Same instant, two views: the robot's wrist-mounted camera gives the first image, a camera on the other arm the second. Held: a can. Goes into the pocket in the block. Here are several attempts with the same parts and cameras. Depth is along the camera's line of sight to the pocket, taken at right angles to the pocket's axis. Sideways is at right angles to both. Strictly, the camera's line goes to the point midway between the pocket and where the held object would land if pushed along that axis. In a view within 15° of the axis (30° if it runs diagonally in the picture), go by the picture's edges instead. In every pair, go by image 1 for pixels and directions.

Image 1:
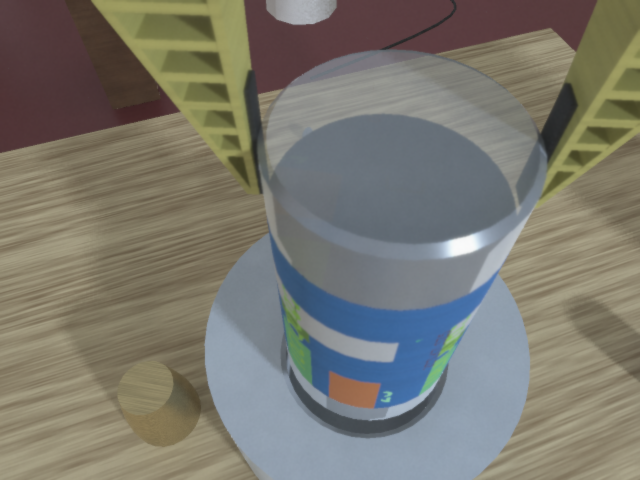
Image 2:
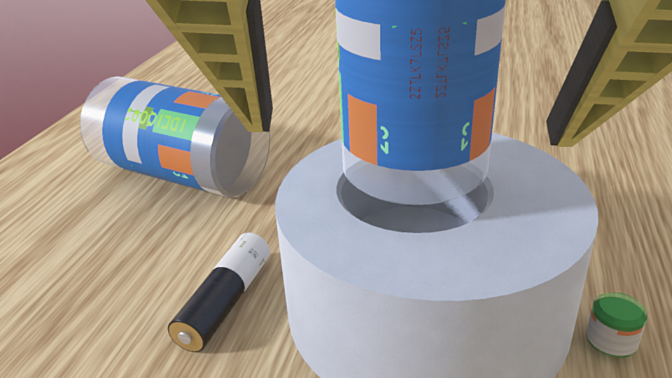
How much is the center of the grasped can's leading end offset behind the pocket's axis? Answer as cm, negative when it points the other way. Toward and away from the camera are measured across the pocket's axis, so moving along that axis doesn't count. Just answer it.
0.0

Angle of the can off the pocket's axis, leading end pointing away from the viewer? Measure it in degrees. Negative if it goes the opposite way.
0
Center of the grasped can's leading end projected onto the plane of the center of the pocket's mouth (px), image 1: [364, 351]
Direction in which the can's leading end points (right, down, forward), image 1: [0.00, 0.56, 0.83]

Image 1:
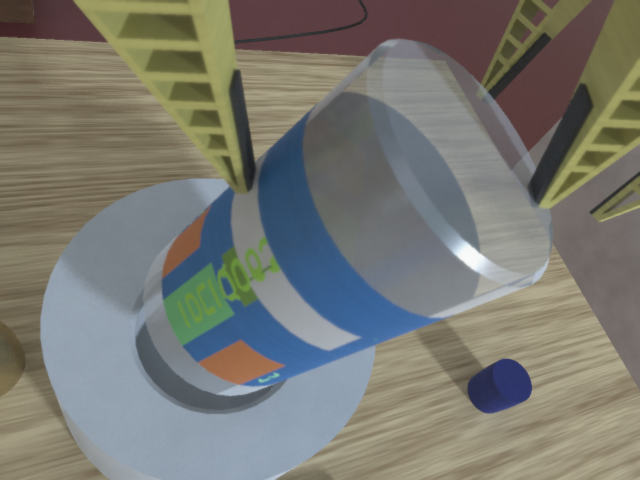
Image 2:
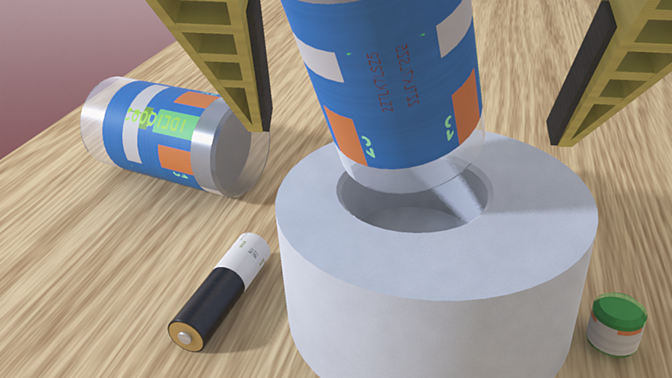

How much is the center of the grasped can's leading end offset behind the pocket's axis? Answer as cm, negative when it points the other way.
-0.3
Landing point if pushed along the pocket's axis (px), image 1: [215, 332]
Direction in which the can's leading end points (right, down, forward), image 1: [-0.63, 0.40, 0.67]

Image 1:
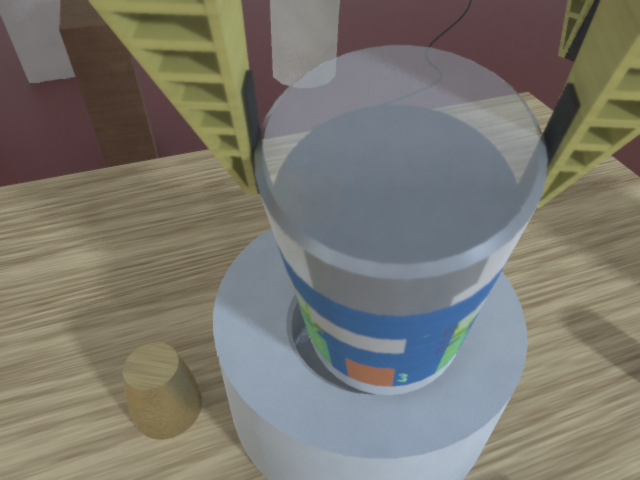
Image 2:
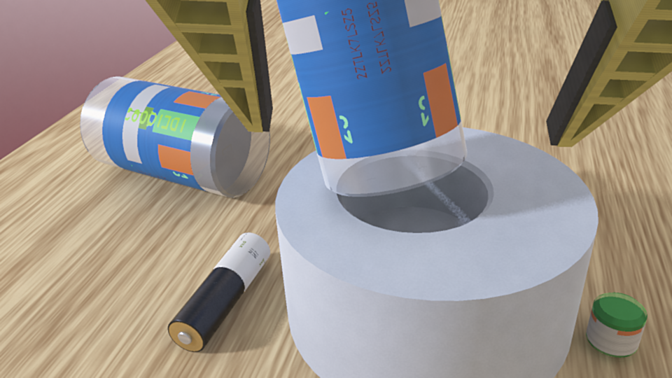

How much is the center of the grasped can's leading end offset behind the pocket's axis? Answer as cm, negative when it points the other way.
-0.4

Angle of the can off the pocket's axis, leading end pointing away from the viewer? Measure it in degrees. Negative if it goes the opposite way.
+18
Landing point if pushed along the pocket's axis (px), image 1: [382, 331]
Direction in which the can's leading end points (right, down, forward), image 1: [0.08, 0.47, 0.88]

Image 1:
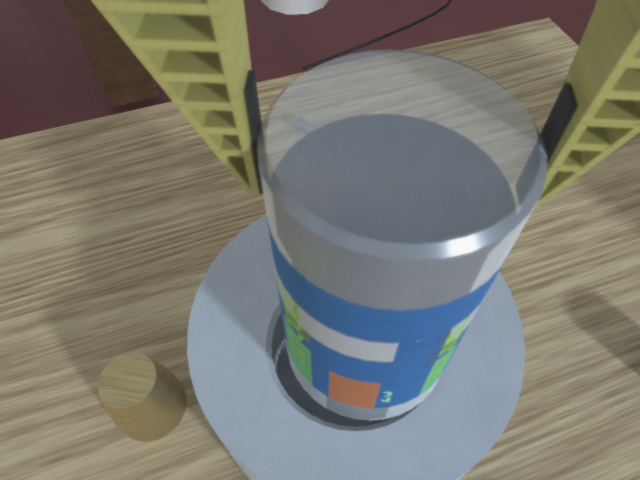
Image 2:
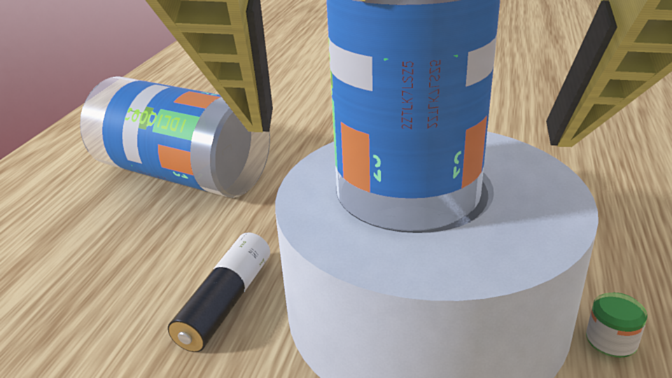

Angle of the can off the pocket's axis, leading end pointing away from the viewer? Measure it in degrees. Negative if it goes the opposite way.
0
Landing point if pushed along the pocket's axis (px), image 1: [365, 341]
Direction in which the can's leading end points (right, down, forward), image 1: [0.00, 0.56, 0.83]

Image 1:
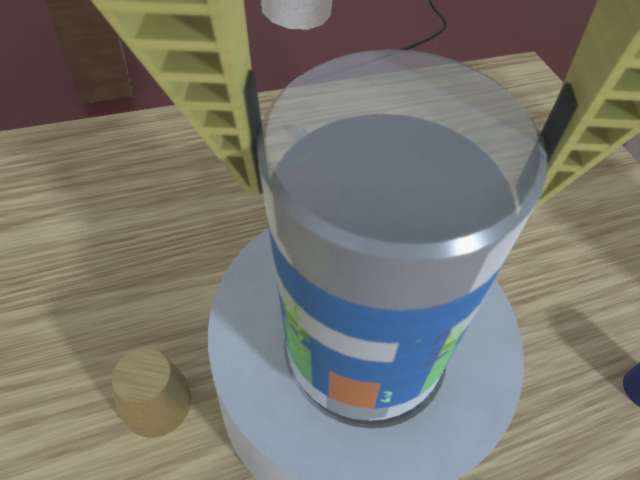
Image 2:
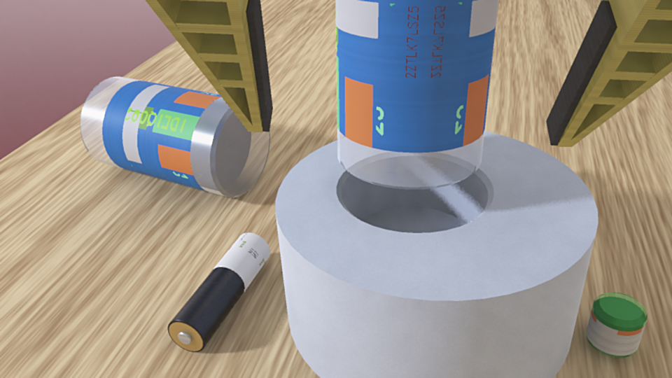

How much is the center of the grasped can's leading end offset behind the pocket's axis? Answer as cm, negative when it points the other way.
-0.4

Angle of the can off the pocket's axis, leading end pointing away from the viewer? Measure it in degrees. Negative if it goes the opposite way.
+3
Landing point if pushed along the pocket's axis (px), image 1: [361, 353]
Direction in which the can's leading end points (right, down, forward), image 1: [0.00, 0.56, 0.83]

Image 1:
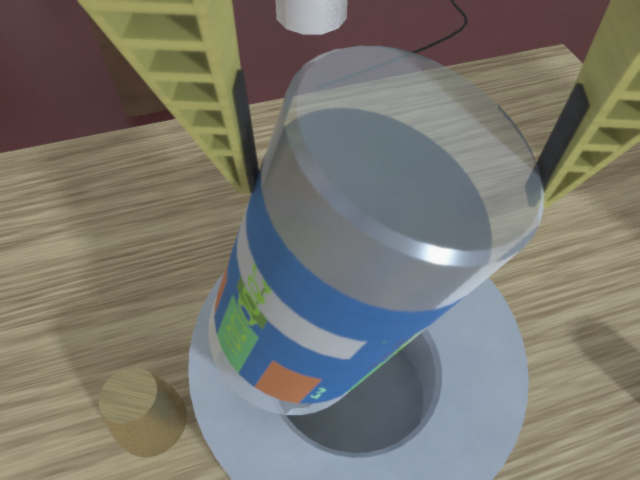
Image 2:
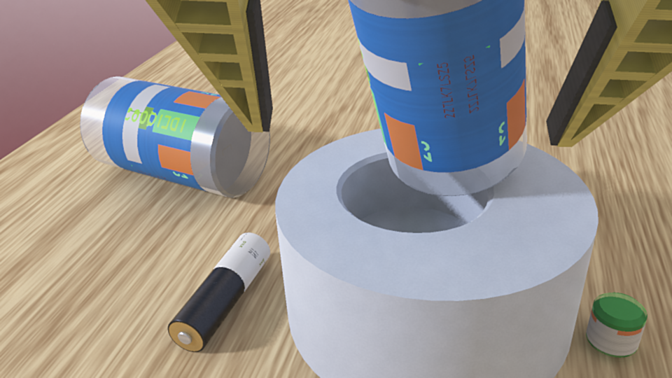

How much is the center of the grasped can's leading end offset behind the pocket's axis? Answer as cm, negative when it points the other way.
+0.8

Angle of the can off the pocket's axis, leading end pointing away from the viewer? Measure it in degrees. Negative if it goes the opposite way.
+2
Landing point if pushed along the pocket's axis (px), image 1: [289, 345]
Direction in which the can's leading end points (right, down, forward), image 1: [-0.32, 0.53, 0.79]
